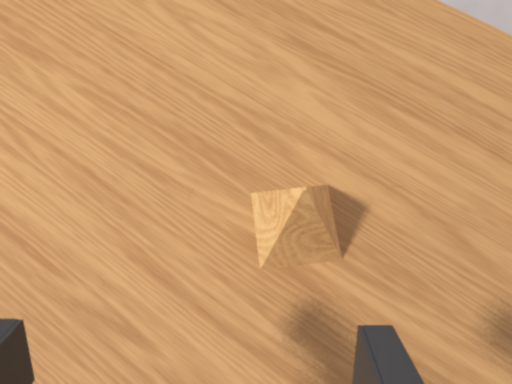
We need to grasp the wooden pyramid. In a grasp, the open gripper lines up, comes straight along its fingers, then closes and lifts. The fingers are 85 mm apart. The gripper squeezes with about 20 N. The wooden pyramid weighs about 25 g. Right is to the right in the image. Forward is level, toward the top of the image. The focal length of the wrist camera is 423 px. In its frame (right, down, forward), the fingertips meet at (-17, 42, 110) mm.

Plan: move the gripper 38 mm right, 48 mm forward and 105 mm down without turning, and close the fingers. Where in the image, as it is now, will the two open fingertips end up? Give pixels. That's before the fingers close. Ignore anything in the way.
(218, 259) and (377, 261)

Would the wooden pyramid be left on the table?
Yes

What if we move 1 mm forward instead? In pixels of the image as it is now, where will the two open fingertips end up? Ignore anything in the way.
(30, 347) and (354, 353)
